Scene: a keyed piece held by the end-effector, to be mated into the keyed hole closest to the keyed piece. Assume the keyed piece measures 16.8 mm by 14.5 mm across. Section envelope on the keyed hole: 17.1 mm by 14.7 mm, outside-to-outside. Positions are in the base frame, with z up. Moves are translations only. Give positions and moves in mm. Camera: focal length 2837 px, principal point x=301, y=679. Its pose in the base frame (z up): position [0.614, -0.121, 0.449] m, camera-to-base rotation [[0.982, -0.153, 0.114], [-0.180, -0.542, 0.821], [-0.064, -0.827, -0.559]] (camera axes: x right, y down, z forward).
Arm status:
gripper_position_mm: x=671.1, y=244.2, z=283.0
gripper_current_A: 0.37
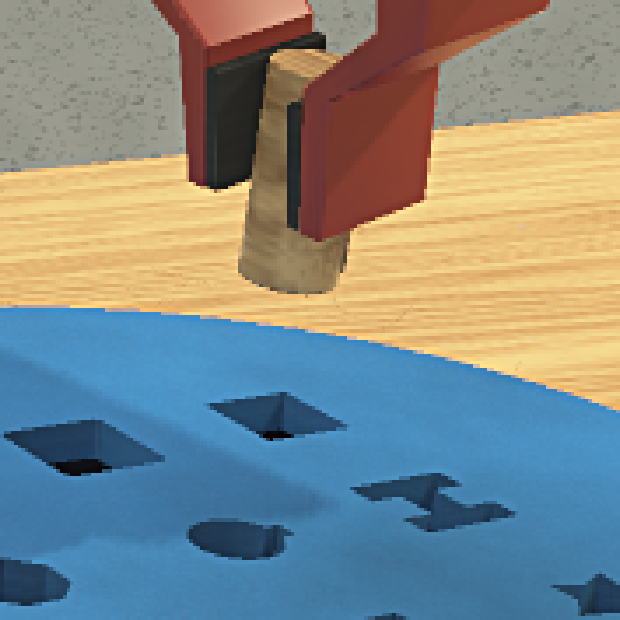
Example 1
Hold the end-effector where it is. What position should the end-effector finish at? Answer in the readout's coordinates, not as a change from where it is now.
x=671.1, y=244.2, z=283.0
